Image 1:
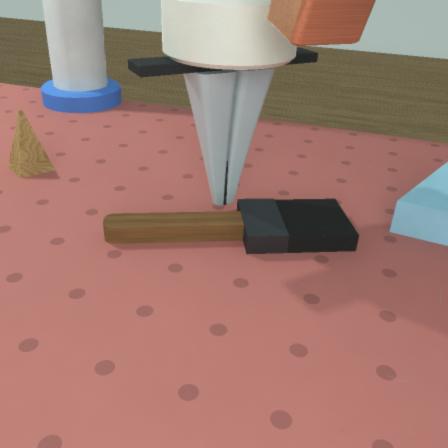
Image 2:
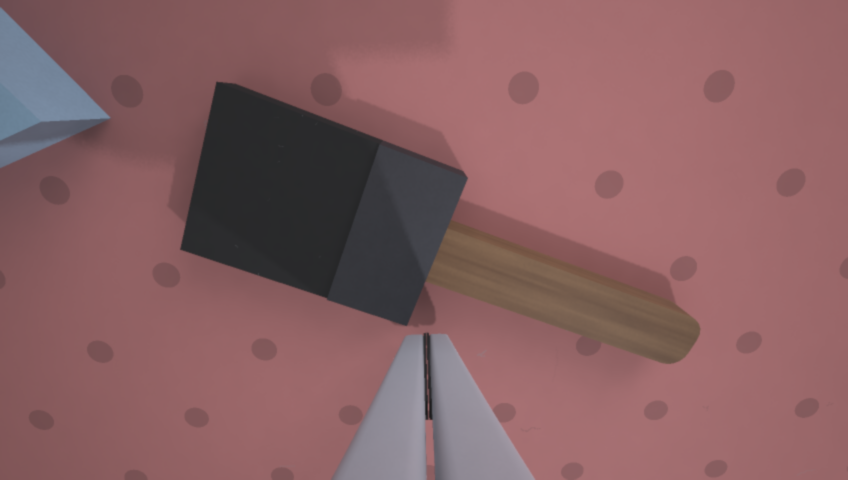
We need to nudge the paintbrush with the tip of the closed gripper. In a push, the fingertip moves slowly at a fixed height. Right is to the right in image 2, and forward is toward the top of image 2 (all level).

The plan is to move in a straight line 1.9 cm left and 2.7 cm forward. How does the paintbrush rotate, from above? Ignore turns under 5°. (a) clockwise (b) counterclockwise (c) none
a
